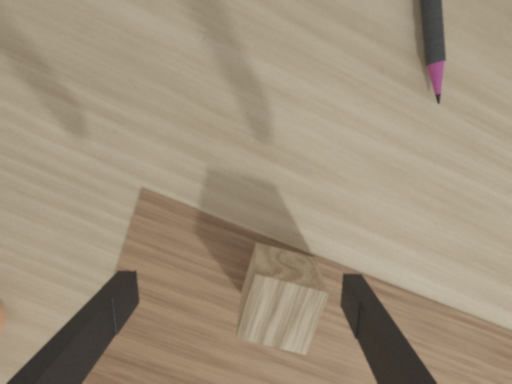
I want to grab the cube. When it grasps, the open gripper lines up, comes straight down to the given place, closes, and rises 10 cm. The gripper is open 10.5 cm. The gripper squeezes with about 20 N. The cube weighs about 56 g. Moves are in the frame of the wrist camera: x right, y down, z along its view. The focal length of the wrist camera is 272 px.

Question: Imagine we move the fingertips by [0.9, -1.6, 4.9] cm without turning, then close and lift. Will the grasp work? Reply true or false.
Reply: false

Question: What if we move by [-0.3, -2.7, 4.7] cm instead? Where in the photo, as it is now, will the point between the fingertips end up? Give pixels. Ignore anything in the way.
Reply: [238, 224]

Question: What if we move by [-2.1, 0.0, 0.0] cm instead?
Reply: [198, 288]

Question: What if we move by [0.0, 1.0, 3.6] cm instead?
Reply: [242, 283]

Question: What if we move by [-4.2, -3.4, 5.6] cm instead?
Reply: [186, 213]

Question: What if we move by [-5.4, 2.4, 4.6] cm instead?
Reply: [165, 298]

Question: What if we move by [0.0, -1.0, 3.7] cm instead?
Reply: [242, 252]

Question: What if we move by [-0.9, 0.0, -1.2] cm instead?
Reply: [217, 297]
